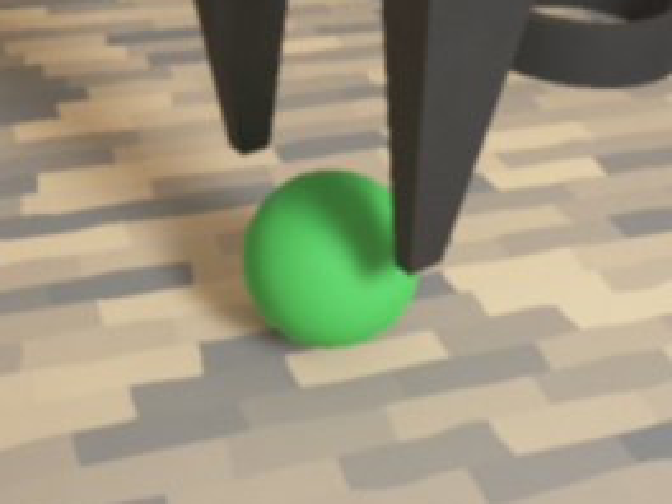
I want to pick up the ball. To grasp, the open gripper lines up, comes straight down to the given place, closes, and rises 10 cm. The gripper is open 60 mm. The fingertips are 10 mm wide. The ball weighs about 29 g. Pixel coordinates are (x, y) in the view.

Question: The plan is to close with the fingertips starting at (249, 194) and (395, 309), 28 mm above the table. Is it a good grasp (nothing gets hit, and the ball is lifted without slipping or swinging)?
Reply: Yes
